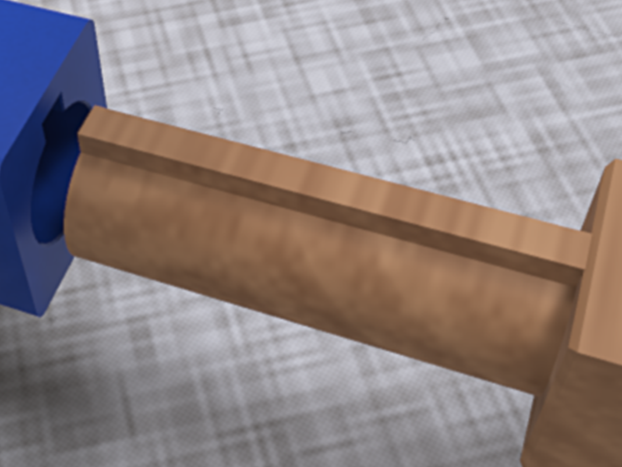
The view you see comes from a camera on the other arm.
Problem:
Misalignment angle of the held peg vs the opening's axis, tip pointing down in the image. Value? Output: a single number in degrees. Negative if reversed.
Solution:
0

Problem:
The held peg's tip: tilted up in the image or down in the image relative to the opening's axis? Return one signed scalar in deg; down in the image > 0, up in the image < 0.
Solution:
0

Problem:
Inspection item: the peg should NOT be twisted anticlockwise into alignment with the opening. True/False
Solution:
False

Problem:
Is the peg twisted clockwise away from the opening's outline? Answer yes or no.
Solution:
Yes

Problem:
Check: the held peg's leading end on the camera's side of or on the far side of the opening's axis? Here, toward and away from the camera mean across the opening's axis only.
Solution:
camera's side

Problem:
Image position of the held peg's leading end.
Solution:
(96, 185)

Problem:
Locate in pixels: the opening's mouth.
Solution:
(65, 173)

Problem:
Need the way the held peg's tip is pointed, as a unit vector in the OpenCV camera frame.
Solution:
[-0.92, -0.26, 0.29]

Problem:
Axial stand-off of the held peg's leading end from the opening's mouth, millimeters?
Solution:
5.8 mm

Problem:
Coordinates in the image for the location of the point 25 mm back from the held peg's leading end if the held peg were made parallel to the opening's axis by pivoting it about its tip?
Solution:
(251, 229)

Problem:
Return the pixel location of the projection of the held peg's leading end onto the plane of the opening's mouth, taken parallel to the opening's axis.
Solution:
(62, 176)

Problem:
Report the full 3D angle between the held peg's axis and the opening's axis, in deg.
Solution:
0
